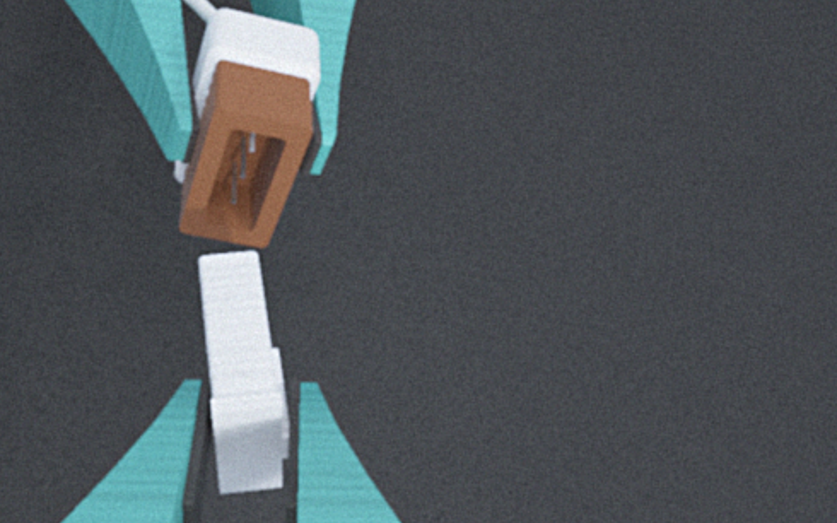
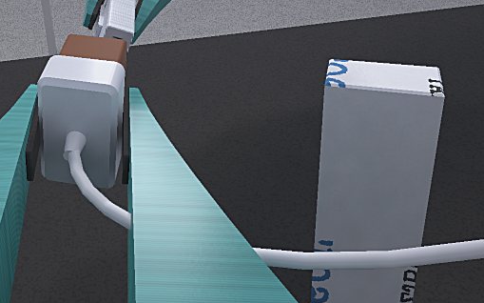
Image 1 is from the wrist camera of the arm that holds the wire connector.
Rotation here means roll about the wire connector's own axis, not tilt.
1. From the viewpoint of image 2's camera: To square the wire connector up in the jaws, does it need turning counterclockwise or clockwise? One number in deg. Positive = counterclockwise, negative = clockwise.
0
